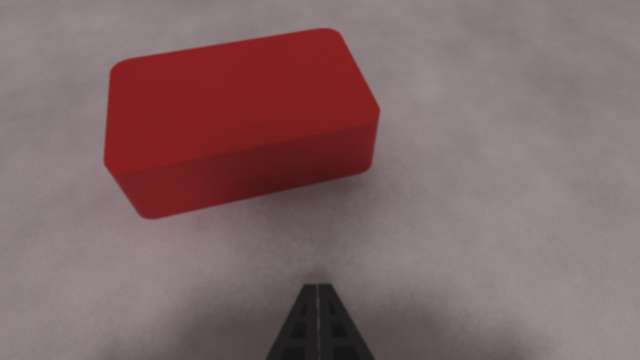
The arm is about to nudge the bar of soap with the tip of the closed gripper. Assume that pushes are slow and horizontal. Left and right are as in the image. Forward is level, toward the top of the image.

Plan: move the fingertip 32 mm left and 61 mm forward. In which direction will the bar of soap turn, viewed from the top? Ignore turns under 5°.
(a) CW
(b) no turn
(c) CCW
a

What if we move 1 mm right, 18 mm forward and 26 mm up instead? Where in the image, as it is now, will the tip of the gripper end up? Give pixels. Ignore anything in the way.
[322, 183]
